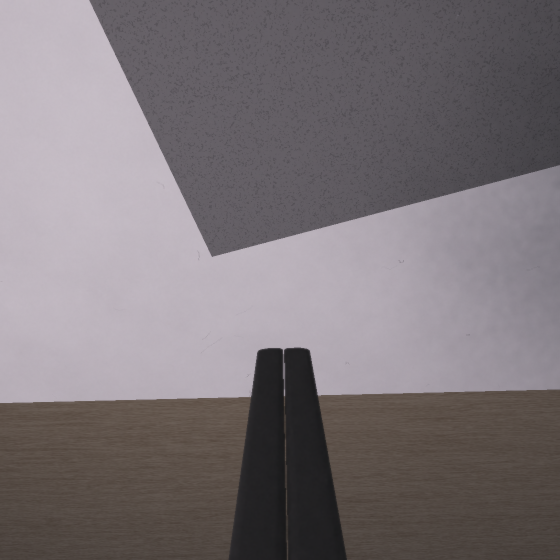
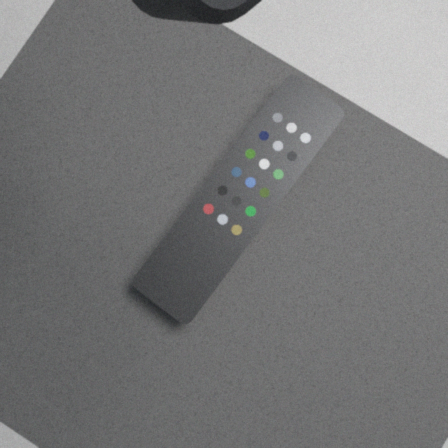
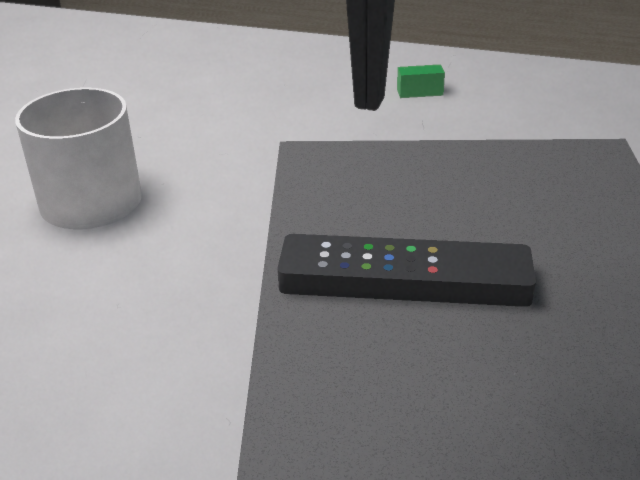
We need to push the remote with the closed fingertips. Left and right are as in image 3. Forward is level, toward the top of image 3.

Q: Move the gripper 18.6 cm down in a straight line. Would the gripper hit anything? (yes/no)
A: no
